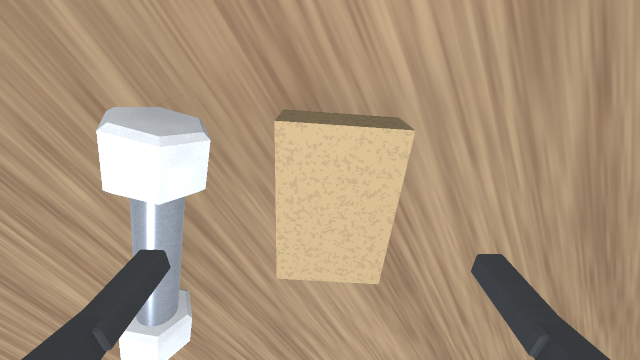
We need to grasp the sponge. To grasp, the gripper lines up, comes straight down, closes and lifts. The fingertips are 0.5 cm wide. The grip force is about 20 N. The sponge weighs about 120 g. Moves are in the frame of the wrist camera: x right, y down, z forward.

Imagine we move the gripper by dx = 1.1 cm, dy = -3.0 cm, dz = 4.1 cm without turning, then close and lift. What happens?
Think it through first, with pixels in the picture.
Open fingertips: (243, 169) and (441, 171)
Their height above the table: 2.2 cm
Way in: clear.
The fingers overlap it by 0.4 cm from their tips.
Width at the pads: 5.9 cm
Once gripped, the pads press on it about 5° from head-on.
Weight: about 120 g
Center of mass: (334, 202), 2.4 cm horizontally from the middle of where it's gripped
The pads can hold that.
Answer: It's held firmly, and lifts cleanly.

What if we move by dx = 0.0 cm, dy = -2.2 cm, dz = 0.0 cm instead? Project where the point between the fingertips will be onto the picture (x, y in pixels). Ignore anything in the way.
(320, 189)

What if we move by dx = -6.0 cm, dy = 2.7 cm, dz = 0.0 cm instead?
(128, 348)

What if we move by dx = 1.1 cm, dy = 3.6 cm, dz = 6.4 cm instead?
(339, 286)

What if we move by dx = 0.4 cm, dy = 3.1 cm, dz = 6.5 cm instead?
(327, 278)

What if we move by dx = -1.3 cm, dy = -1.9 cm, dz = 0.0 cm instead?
(277, 200)

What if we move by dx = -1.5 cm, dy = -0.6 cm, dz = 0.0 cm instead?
(273, 240)

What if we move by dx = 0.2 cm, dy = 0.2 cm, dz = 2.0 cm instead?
(324, 248)

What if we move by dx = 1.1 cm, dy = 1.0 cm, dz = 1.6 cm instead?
(348, 273)
